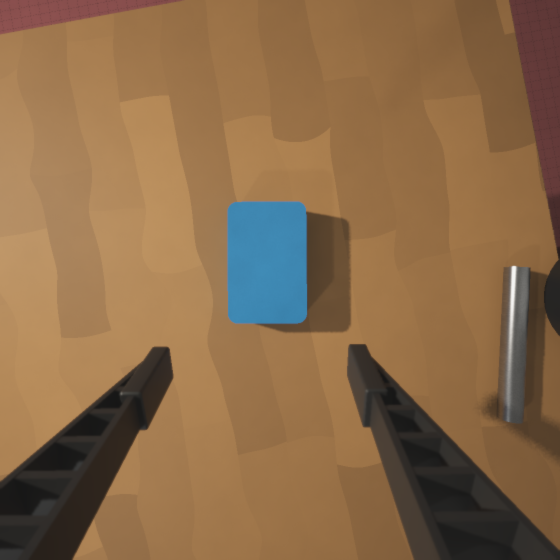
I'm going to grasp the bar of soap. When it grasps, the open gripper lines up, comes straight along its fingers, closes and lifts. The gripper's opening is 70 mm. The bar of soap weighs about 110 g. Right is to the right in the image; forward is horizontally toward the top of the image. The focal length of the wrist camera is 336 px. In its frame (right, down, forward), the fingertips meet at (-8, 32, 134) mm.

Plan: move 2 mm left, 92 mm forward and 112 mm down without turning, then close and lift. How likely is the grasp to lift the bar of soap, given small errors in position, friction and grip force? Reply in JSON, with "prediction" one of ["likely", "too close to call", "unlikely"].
{"prediction": "too close to call"}

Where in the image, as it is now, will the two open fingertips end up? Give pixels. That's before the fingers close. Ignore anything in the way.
(220, 202) and (315, 200)

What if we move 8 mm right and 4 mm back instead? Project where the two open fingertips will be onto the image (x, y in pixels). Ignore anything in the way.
(191, 372) and (367, 369)

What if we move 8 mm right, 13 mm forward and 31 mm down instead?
(209, 320) and (350, 318)
